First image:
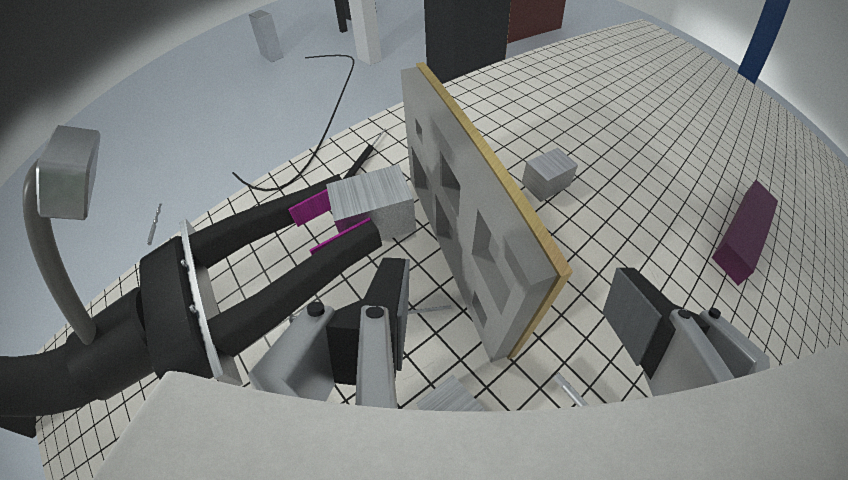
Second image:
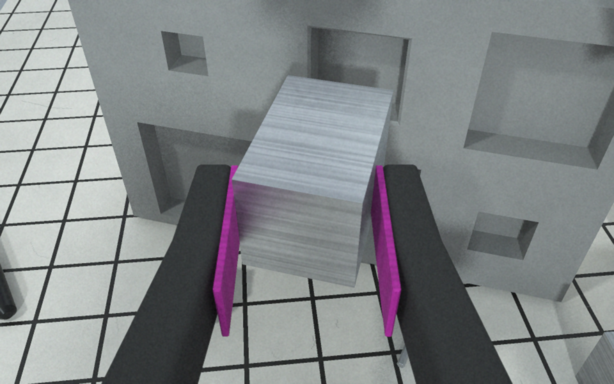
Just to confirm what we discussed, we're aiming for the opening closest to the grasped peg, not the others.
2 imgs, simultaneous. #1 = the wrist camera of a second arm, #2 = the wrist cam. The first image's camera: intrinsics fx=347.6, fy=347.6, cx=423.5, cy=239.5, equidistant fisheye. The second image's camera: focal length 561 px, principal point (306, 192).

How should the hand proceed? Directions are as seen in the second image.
It's lined up and straight, so guide it straight in.
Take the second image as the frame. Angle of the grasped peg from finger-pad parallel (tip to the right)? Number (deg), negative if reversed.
14.8
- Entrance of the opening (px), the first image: (449, 186)
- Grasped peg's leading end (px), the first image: (407, 197)
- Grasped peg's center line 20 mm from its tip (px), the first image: (376, 206)
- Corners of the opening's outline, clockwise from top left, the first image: (440, 152), (459, 185), (457, 219), (440, 186)
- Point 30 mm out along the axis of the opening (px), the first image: (403, 198)
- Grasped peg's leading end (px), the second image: (337, 126)
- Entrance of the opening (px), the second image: (355, 78)
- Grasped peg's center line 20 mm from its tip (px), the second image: (321, 169)
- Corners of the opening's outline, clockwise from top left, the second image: (310, 28), (408, 41), (397, 123), (309, 109)
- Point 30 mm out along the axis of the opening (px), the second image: (335, 131)
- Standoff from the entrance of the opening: 27.2 mm
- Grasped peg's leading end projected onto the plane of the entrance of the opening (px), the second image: (355, 78)
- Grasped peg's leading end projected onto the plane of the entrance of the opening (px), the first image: (449, 186)
